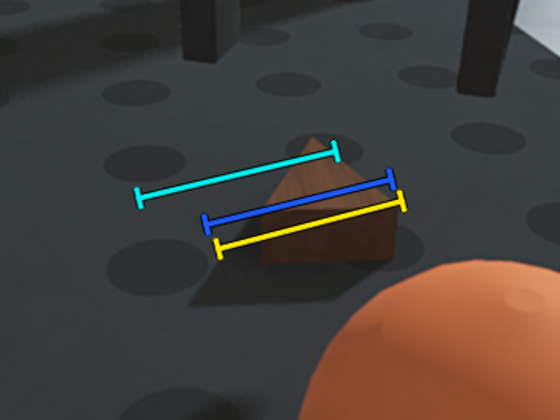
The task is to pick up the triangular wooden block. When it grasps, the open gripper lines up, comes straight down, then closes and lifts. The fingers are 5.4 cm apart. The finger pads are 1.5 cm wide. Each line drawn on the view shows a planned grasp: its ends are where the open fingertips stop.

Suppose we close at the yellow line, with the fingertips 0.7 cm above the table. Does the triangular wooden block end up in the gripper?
Yes
